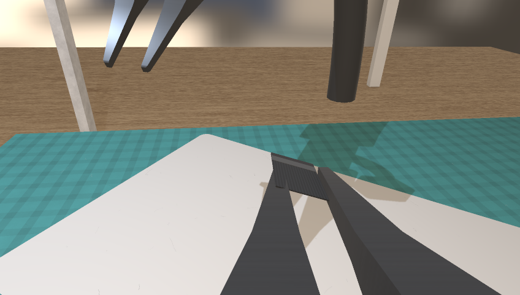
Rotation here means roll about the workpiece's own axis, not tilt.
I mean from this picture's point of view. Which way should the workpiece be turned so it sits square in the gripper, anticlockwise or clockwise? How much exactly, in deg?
17° anticlockwise
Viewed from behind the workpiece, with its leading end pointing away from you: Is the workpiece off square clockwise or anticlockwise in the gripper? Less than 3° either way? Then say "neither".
clockwise
